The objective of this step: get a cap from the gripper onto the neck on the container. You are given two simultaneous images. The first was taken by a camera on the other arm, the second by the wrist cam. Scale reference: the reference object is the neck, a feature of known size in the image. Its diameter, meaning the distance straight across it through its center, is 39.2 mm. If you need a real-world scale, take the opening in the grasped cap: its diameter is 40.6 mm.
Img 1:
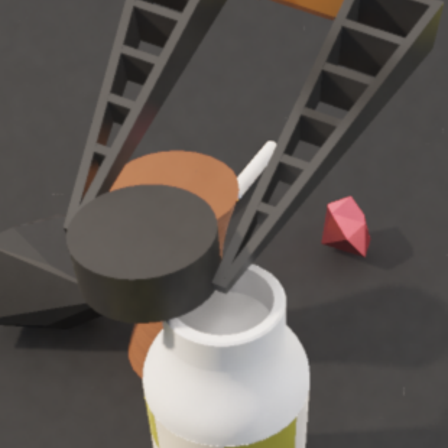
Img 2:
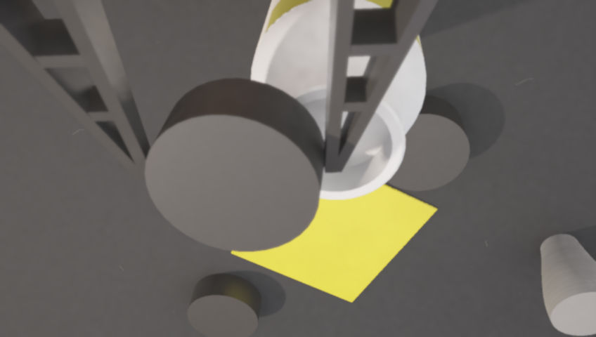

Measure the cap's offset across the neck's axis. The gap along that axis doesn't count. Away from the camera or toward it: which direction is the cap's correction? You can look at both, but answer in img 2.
Toward the camera.
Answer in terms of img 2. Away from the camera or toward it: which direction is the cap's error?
Away from the camera.
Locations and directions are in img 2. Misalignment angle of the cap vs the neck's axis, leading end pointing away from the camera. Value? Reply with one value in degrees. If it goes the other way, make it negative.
-1
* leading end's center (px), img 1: [150, 274]
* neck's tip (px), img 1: [223, 298]
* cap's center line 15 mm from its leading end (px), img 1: [143, 236]
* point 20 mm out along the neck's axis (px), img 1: [220, 248]
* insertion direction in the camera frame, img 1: [-0.03, 0.64, 0.76]
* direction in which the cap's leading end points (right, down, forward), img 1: [0.00, 0.64, 0.77]
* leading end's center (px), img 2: [245, 149]
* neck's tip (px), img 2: [334, 147]
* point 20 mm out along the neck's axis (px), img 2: [331, 193]
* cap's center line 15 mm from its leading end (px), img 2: [234, 183]
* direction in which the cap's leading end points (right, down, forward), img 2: [0.11, -0.61, 0.78]
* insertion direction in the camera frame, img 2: [0.08, -0.60, 0.79]
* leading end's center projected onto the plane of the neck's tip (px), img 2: [246, 145]
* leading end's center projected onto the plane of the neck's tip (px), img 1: [151, 278]
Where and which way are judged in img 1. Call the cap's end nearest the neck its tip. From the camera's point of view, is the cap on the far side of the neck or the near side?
The far side
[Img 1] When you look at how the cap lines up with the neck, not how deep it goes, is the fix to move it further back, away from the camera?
No
